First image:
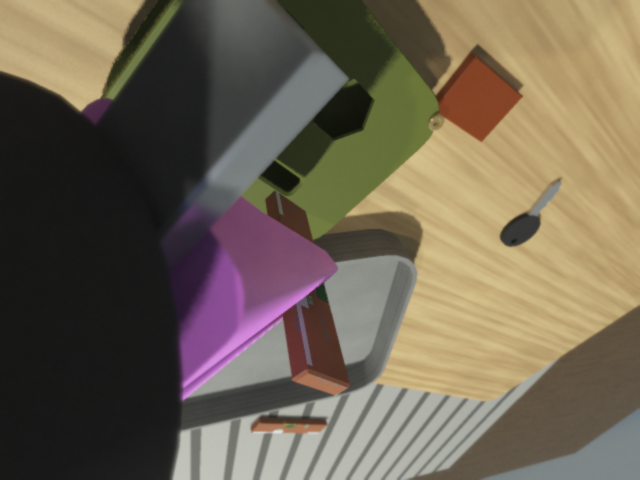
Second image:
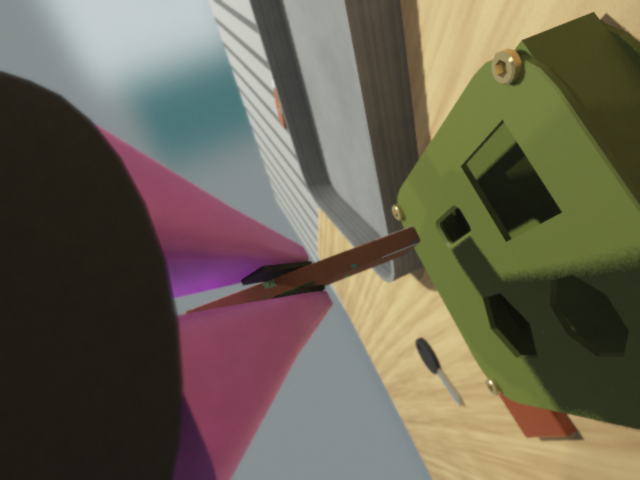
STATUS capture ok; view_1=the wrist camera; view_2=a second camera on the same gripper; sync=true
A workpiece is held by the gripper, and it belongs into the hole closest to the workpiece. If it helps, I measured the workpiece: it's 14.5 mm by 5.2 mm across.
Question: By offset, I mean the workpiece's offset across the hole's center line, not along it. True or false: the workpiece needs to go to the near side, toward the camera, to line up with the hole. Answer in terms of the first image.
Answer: True
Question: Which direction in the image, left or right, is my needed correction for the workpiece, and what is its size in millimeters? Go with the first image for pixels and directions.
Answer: Right, 1.0 mm
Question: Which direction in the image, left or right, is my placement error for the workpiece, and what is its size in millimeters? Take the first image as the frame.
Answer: Left, 1.0 mm
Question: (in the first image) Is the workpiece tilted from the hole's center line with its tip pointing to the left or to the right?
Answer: Right
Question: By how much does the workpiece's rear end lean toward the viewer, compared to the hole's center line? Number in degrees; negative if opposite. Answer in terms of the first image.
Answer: 1
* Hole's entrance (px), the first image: (279, 176)
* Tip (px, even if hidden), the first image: (285, 204)
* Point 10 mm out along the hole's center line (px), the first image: (285, 194)
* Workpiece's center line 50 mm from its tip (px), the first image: (311, 330)
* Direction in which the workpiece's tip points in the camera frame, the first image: [-0.19, -0.68, 0.71]
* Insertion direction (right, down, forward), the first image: [-0.27, -0.67, 0.69]
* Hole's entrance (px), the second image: (452, 227)
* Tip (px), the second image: (409, 240)
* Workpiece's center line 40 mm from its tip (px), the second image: (280, 290)
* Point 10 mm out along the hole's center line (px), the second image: (422, 241)
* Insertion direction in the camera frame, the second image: [0.90, -0.40, 0.17]
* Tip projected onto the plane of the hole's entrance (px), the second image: (447, 223)
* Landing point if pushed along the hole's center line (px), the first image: (278, 182)
